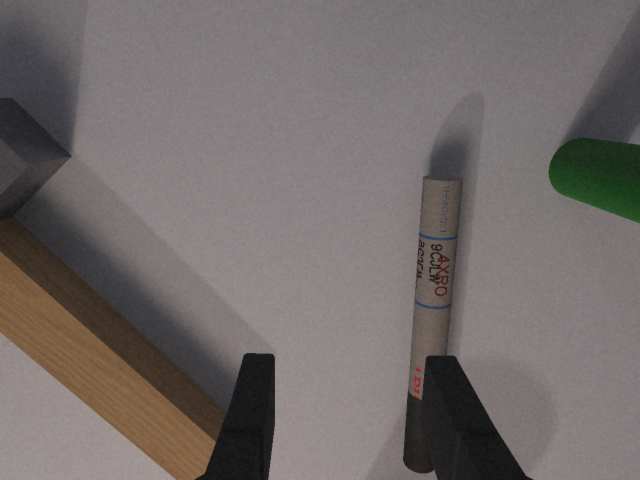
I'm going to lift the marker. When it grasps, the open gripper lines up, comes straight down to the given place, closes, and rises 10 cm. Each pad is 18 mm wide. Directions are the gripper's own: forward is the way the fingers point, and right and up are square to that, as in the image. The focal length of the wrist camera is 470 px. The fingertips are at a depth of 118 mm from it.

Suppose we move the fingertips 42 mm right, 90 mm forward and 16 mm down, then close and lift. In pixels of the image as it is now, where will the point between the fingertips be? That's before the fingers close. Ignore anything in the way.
(426, 304)

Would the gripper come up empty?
No
